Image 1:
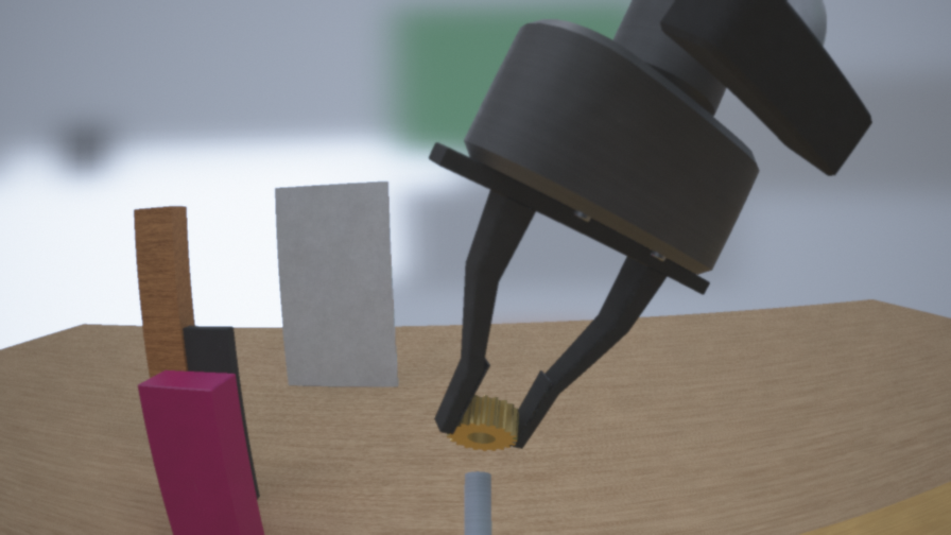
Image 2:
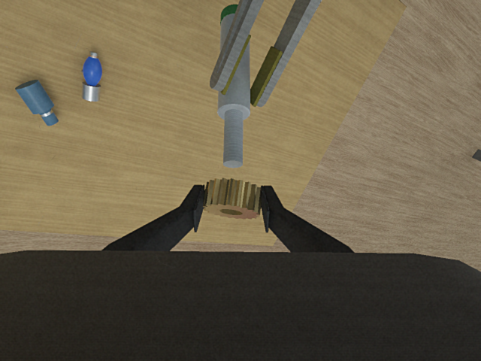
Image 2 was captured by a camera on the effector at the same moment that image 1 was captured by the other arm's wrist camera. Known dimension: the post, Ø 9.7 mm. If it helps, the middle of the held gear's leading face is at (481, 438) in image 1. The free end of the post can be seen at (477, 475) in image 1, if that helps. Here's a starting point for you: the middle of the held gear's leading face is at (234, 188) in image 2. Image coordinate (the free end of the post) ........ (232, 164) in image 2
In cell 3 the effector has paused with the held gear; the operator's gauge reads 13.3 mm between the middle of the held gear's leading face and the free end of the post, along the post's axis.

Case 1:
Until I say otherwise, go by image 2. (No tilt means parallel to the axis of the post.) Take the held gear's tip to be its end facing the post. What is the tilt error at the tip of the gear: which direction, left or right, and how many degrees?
Right, 7°
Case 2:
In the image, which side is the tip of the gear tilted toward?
Right
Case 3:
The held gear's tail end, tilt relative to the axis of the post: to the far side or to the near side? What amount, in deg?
0 deg
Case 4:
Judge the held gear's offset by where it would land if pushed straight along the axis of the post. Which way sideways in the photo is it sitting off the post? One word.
right
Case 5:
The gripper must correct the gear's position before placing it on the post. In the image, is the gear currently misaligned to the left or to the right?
To the right
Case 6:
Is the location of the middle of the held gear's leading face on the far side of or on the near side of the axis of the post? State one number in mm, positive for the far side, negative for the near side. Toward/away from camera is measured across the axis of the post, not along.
-4
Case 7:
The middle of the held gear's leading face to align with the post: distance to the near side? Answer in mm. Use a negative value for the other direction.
-4
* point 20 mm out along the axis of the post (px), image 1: (477, 425)
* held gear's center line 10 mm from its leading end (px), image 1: (483, 414)
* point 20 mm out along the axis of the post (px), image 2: (232, 204)
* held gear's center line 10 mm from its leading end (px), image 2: (231, 209)
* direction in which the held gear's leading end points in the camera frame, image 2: [0.13, -0.94, 0.33]
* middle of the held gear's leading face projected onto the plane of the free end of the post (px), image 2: (234, 161)
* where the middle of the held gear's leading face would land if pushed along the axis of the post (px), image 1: (481, 472)
